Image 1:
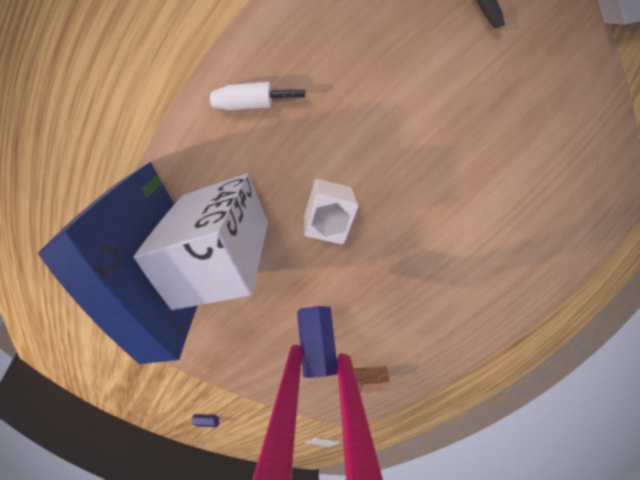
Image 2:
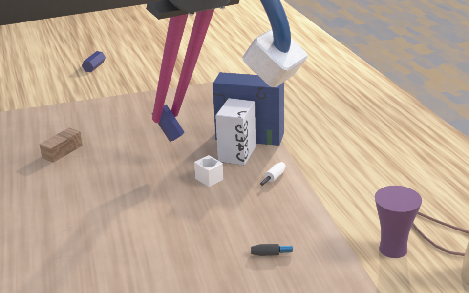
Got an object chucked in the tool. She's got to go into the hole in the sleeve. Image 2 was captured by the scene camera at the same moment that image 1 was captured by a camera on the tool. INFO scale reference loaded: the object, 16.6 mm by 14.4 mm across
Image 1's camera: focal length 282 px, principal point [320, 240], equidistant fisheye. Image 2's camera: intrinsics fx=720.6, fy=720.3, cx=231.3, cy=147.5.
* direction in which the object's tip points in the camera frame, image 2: [0.52, 0.83, 0.21]

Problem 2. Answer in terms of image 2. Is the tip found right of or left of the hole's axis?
left

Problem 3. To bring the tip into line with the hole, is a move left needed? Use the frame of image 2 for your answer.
no
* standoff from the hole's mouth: 11.5 mm
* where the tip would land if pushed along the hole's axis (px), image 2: [178, 147]

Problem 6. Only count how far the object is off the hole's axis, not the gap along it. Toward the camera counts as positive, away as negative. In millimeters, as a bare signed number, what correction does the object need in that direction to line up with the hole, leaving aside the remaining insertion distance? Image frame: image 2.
31.2

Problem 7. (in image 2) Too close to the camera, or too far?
Too far.

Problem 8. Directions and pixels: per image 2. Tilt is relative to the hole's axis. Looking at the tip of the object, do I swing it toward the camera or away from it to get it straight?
Away

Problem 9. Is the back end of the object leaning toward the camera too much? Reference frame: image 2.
No
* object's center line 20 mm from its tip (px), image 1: [317, 351]
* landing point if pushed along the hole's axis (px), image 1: [312, 292]
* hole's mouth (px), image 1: [330, 221]
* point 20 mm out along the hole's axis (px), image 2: [207, 143]
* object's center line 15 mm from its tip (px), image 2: [168, 123]
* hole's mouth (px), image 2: [208, 162]
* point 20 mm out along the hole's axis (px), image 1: [335, 248]
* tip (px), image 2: [177, 137]
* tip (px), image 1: [313, 309]

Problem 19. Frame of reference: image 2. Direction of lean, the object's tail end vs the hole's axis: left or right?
left

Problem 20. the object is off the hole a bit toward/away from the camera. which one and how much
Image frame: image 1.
away, 39.9 mm

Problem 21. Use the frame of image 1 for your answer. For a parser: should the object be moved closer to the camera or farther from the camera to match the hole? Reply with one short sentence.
It should be moved closer to the camera.
